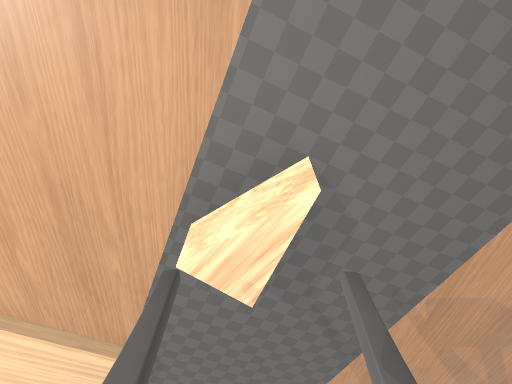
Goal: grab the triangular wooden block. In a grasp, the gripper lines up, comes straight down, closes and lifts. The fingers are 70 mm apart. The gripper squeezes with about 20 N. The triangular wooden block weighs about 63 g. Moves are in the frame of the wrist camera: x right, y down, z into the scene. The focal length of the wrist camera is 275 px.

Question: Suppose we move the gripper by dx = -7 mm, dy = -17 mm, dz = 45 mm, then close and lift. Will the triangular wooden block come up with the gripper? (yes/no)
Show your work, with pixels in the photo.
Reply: Open fingertips: (188, 223) and (305, 223)
Their height above the table: 24 mm
Way in: clear.
The fingers overlap it by 17 mm from their tips.
Width at the pads: 41 mm
Once gripped, the pads press on it about 20° from head-on.
Weight: about 63 g
Center of mass: (247, 237), 14 mm horizontally from the middle of where it's gripped
The pads can hold that.
Answer: yes
